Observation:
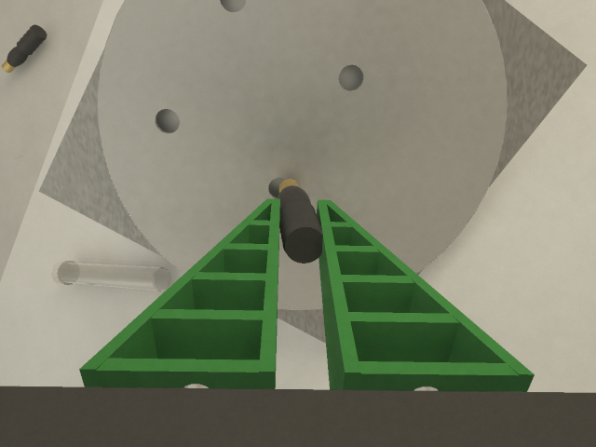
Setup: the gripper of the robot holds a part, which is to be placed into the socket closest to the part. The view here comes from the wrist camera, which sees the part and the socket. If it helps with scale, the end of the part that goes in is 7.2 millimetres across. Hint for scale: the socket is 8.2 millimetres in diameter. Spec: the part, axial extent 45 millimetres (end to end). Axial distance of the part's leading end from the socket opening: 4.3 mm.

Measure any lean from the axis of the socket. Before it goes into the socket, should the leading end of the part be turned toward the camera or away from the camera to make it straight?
away
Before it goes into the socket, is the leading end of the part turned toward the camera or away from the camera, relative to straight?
toward
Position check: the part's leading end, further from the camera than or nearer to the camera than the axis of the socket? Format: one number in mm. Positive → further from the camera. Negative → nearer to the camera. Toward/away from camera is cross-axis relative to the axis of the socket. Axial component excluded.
-1.4
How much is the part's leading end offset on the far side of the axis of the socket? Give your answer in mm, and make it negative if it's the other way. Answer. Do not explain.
-1.4
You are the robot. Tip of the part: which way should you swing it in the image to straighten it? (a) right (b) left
a
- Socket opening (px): [279, 188]
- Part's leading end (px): [289, 188]
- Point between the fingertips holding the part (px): [298, 211]
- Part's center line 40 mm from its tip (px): [302, 237]
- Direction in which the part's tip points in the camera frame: [-0.10, -0.38, 0.92]
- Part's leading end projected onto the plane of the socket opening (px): [289, 185]
